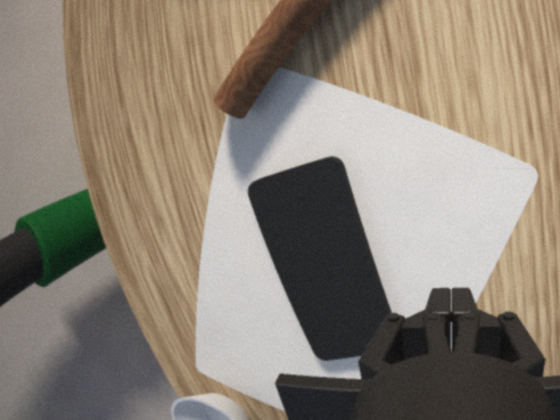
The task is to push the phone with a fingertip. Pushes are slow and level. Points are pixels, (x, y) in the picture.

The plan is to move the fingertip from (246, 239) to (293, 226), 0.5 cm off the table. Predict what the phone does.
It slides, and turns clockwise by about 20° (seen from above).
